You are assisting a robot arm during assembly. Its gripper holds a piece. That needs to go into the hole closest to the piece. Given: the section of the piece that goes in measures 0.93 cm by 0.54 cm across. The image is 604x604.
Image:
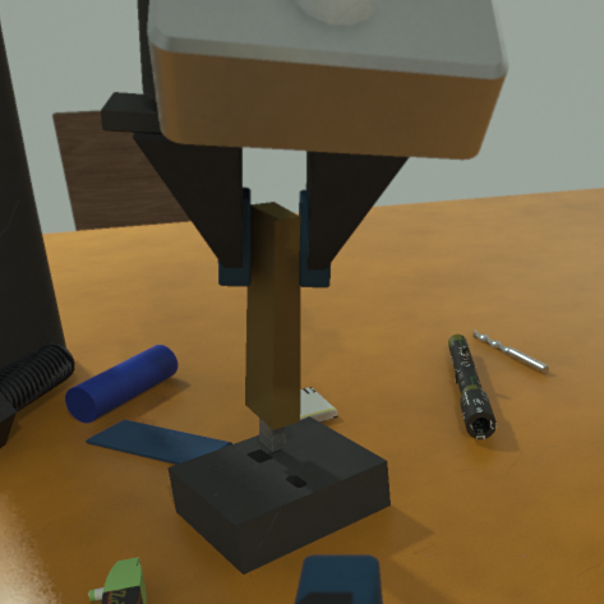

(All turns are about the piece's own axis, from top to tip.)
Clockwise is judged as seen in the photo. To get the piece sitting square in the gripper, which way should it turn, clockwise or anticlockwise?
Clockwise

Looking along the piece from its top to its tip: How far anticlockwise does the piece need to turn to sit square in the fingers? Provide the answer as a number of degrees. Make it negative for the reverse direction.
-29

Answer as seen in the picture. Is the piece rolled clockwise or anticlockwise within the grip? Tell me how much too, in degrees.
Anticlockwise, 29 degrees
